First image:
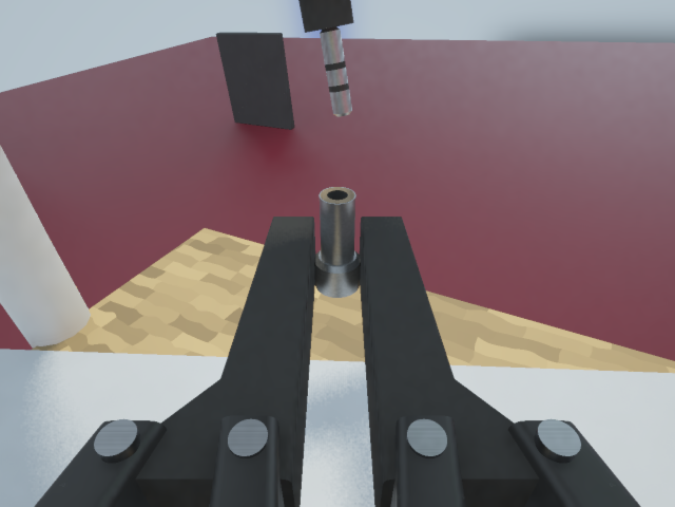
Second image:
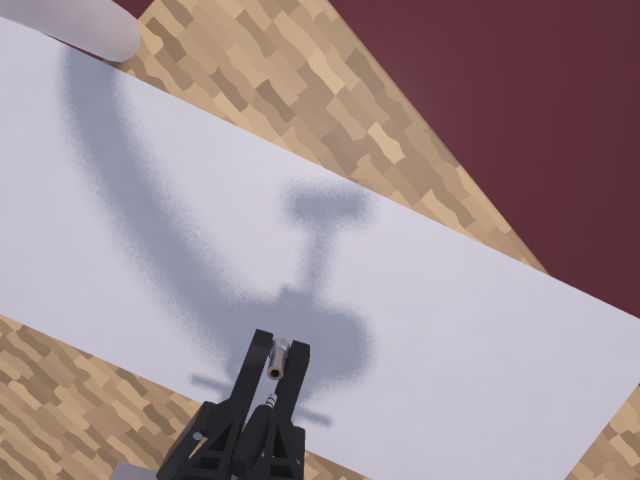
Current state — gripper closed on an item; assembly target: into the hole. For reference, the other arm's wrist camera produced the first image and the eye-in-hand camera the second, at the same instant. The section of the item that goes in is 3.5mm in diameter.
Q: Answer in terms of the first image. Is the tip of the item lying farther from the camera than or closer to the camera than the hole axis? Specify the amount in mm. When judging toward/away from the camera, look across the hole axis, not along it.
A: farther, 0.4 mm
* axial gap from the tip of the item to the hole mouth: 16.0 mm
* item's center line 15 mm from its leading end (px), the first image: [328, 21]
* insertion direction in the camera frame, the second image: [-0.01, -0.24, 0.97]
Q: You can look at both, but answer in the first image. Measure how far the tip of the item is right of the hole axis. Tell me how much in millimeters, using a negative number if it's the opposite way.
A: 1.0
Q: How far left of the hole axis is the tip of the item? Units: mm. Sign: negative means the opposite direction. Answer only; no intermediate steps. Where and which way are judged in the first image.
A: -1.0
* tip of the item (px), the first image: [343, 114]
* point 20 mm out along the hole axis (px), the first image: [337, 92]
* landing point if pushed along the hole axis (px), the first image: [342, 194]
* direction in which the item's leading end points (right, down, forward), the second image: [0.11, -0.05, 0.99]
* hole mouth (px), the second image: [275, 373]
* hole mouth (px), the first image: [337, 195]
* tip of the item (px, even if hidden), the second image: [273, 396]
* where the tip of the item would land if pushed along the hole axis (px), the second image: [277, 373]
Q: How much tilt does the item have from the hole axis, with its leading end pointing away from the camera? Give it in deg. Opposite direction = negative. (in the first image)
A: -8
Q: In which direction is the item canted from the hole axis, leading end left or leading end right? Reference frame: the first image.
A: right
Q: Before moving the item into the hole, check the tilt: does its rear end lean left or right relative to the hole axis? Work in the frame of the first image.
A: left
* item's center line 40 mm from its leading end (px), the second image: [241, 461]
